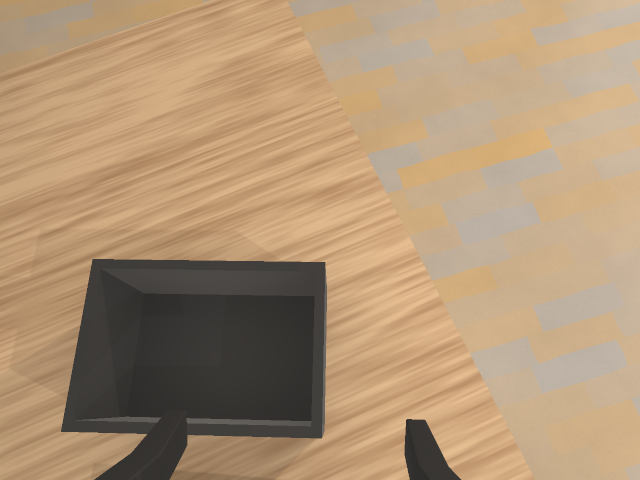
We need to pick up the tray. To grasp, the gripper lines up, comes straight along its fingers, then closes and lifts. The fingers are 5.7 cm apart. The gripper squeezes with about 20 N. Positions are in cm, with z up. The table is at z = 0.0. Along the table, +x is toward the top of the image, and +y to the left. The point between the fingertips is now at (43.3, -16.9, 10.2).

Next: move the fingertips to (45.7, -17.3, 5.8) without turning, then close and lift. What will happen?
The fingers miss it, and close on air.

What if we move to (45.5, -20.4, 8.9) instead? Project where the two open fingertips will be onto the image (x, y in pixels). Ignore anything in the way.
(320, 348) and (513, 355)

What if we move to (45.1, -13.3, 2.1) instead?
(163, 376) and (292, 381)

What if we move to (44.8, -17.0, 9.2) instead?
(204, 374) and (400, 381)
